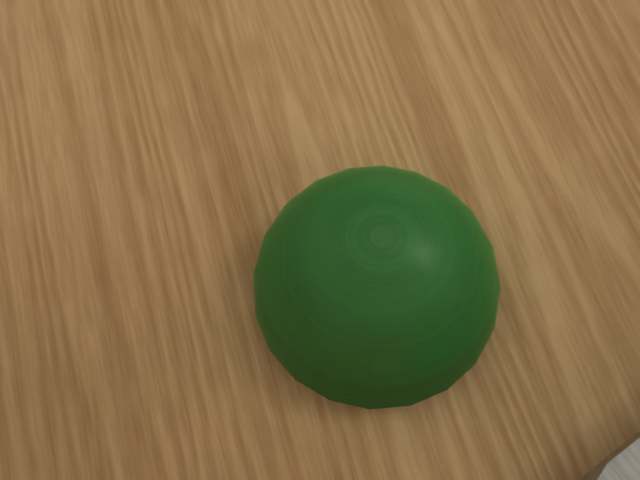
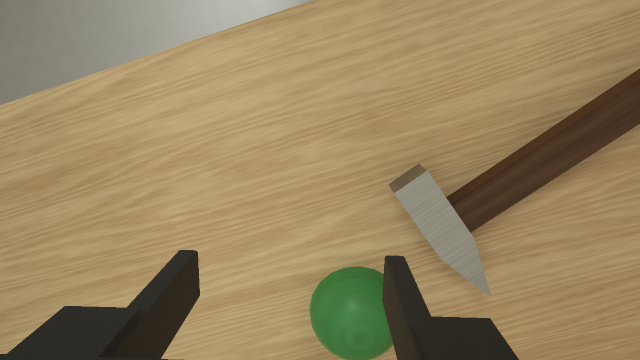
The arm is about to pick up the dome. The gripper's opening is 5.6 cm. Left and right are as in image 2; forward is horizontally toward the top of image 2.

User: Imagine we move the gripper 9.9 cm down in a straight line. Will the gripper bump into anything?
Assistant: No
